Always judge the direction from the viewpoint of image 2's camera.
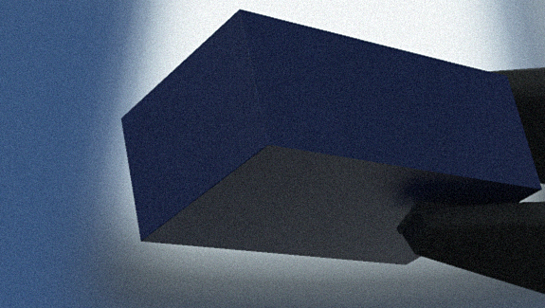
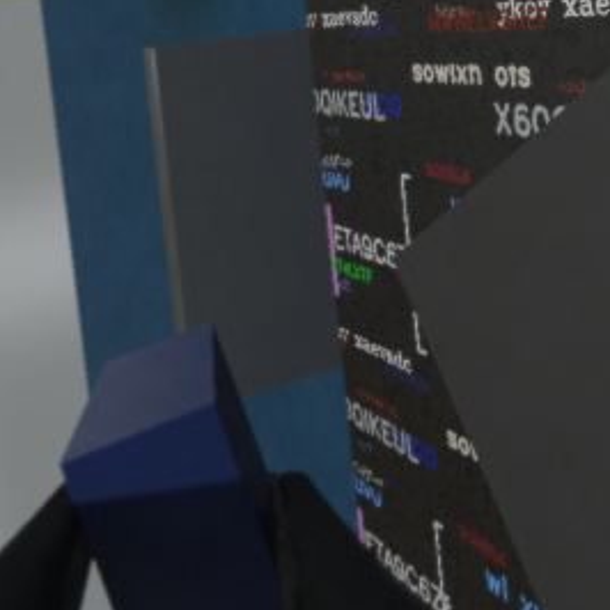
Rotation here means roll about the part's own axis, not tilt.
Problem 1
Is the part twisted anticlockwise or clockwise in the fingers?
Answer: anticlockwise
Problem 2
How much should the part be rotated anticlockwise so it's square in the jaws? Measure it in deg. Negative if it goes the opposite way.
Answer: -20.0
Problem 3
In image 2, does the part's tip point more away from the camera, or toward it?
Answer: away
